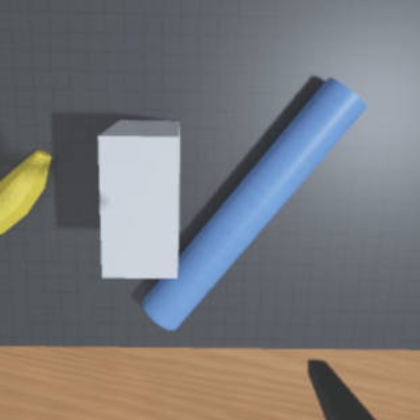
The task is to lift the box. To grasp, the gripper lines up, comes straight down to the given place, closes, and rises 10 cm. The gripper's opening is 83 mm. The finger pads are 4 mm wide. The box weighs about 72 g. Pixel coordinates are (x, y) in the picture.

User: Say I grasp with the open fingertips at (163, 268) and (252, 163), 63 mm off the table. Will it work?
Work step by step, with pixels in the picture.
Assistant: Way in: clear.
The fingers overlap it by 27 mm from their tips.
They meet a corner or a slope.
That's too steep for friction to hold.
Answer: No.
